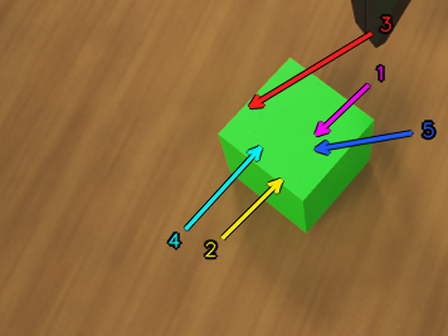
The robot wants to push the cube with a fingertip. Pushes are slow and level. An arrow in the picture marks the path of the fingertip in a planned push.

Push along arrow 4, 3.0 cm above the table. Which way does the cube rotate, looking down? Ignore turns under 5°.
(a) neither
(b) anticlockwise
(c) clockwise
c
